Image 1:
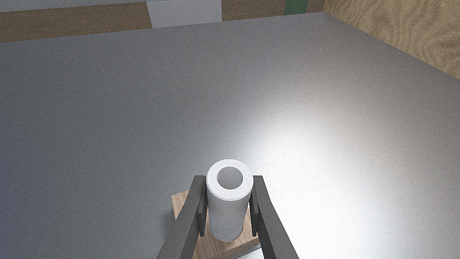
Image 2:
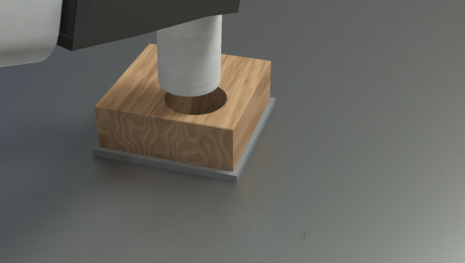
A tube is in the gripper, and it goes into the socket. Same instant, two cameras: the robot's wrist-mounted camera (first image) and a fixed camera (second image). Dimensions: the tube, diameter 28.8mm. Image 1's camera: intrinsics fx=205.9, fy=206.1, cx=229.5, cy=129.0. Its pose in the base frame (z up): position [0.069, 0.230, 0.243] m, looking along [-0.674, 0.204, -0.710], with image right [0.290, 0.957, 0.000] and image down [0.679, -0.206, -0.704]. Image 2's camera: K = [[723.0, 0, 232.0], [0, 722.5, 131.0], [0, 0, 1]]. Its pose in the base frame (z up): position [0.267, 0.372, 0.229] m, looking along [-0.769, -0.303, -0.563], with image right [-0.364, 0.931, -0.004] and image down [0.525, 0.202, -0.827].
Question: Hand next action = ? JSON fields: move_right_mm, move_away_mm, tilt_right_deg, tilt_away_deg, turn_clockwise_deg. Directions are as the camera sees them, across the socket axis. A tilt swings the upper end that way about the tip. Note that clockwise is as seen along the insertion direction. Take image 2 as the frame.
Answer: {"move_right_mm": 2.7, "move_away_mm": 2.0, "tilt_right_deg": -2, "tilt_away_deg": 2, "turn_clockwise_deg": 0}
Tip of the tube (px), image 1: (226, 223)
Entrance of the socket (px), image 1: (227, 224)
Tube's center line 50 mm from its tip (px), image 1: (228, 195)
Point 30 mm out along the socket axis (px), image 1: (226, 210)
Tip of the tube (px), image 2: (189, 79)
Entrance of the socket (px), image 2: (195, 98)
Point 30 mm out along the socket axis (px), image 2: (193, 41)
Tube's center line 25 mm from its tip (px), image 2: (189, 31)
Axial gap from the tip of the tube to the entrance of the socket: 11 mm
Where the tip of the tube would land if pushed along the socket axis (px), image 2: (190, 100)
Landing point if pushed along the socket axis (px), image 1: (226, 228)
